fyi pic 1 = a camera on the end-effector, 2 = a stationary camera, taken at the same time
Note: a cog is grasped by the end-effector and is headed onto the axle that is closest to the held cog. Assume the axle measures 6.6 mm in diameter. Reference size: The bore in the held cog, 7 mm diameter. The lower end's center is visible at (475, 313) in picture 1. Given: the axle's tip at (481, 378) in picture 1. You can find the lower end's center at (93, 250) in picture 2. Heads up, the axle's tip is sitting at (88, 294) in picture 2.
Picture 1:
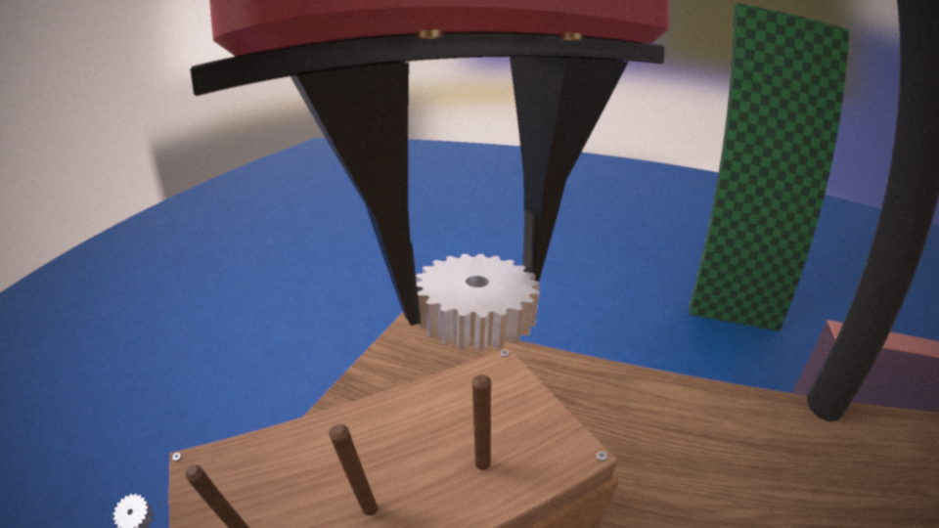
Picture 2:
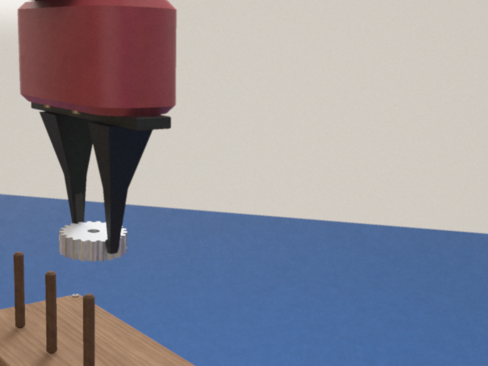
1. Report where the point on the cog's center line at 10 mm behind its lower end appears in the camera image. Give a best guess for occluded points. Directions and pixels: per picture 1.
(477, 285)
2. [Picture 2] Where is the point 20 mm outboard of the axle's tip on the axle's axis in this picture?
(88, 260)
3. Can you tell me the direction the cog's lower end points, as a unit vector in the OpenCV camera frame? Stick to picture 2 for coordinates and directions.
[-0.07, 0.97, 0.23]
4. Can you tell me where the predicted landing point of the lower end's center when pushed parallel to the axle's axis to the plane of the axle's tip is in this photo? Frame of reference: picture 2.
(93, 293)
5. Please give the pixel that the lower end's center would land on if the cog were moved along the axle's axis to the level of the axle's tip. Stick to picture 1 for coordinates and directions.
(477, 373)
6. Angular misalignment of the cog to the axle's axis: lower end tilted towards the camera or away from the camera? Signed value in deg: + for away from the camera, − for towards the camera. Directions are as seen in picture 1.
-1
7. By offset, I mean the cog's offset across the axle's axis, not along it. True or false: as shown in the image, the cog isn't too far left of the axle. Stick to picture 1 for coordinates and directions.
False
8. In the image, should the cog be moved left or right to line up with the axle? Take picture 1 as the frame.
Right
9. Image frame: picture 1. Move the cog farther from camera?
No
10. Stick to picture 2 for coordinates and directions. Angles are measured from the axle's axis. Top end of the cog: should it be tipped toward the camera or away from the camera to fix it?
away
